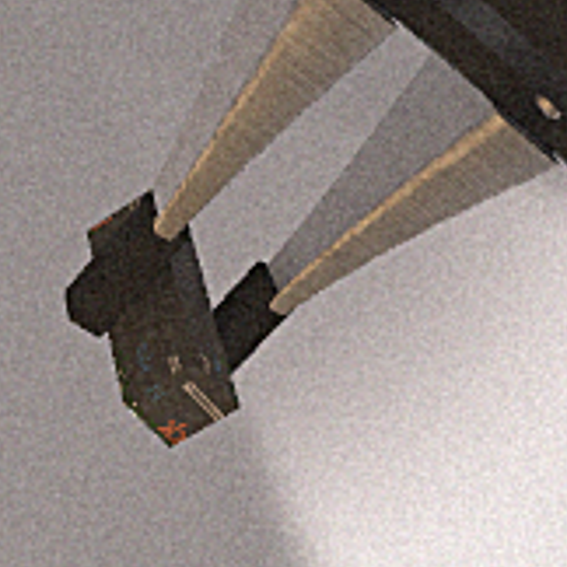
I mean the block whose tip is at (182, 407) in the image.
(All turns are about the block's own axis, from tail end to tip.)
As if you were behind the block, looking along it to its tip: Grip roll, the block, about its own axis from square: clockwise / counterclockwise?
counterclockwise
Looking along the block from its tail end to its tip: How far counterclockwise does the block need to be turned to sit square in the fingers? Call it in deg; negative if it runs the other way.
-16.6
